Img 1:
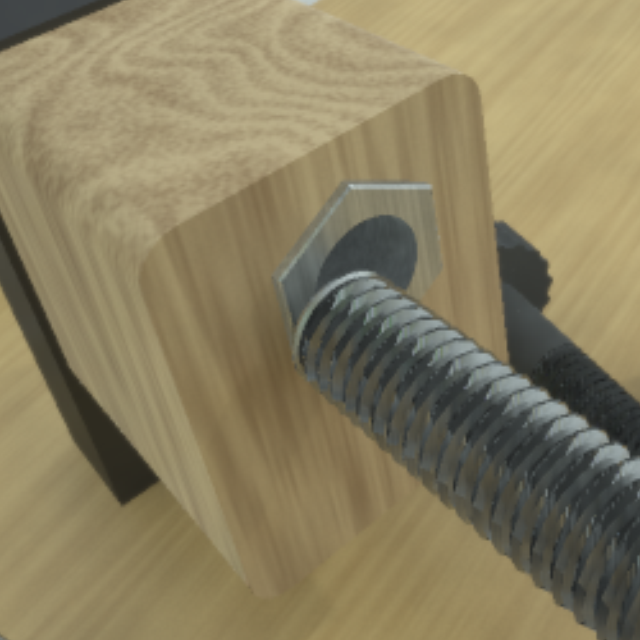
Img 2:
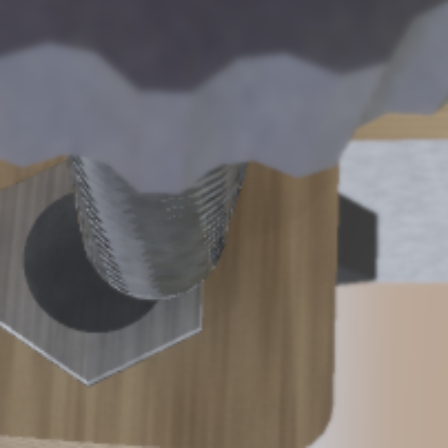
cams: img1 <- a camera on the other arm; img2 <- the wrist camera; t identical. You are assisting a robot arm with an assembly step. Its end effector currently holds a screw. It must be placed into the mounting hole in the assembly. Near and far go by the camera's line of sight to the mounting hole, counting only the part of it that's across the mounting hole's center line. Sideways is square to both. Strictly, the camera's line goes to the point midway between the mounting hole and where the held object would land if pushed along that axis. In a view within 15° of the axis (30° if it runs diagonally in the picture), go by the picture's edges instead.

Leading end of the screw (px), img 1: [341, 325]
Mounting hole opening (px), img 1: [368, 274]
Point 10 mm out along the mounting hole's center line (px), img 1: [409, 304]
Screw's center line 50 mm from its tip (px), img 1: [593, 524]
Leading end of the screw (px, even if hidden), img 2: [154, 232]
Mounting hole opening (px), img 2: [96, 259]
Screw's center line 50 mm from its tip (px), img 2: [160, 95]
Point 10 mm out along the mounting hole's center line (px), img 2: [93, 241]
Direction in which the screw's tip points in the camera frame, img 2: [-0.22, 0.33, 0.92]
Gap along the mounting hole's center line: 1.9 mm
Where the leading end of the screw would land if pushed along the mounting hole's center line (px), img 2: [154, 235]
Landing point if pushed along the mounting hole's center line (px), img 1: [333, 319]
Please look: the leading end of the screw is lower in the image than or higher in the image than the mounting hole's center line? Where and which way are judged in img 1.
Lower
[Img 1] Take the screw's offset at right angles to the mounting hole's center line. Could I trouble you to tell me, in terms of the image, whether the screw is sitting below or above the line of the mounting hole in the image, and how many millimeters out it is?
Below, 8.6 mm
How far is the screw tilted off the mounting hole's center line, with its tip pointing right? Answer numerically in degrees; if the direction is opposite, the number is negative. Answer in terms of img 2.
0
